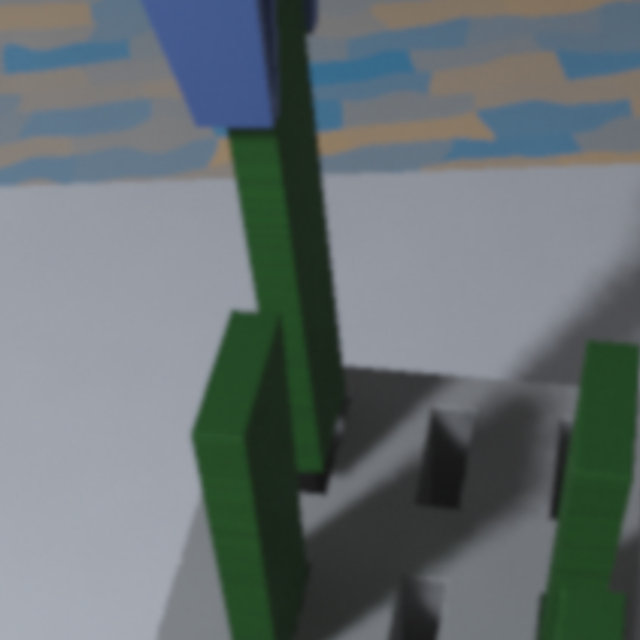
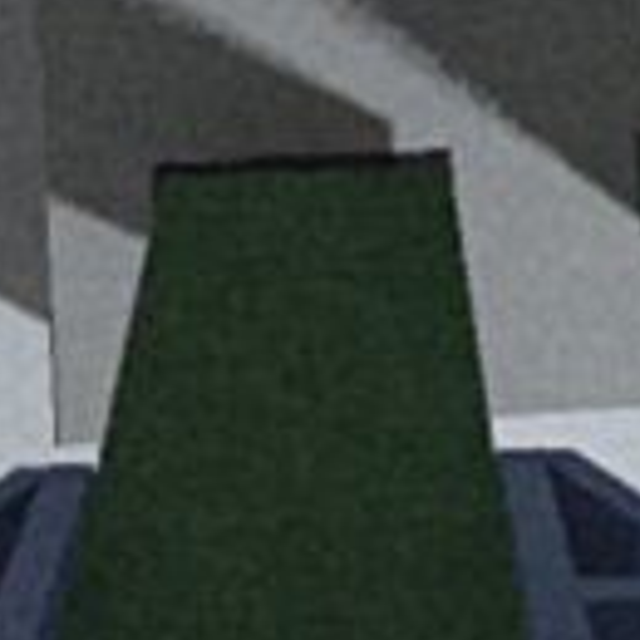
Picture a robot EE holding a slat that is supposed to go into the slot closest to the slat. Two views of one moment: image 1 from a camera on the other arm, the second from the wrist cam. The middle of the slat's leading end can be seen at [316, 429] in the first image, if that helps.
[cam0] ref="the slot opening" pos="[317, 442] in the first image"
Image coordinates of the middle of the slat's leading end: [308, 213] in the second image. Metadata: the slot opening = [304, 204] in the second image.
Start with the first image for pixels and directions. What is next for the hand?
Swing the slat's rear end 3° to the right and 7° toward the viewer, pivoting on its tip. Then slide it straight in.

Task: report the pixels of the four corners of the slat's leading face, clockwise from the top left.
[310, 389], [346, 390], [322, 473], [284, 471]

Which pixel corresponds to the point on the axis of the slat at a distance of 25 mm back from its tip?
[299, 308]

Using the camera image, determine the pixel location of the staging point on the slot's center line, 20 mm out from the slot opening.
[310, 359]

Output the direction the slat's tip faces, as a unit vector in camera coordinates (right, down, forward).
[0.12, 0.65, 0.75]

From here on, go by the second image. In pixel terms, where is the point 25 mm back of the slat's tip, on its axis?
[305, 313]

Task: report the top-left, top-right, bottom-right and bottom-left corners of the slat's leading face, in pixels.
[161, 175], [451, 166], [453, 250], [165, 259]

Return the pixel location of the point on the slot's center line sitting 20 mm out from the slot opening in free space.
[331, 258]

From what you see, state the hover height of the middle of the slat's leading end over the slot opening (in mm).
3.4

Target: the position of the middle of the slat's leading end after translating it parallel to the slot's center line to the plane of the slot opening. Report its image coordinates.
[304, 204]

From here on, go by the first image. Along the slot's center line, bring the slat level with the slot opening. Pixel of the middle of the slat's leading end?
[317, 442]

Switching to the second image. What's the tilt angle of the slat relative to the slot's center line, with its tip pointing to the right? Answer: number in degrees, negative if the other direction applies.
6
